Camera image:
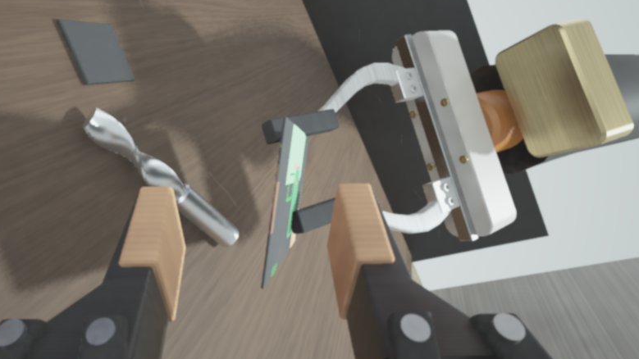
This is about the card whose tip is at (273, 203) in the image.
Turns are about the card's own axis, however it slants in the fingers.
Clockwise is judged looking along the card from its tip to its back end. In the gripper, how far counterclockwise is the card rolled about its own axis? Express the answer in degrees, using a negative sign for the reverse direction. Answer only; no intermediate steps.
-24.0

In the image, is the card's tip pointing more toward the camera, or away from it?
Toward

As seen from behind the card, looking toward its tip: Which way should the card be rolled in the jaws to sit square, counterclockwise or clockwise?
Clockwise
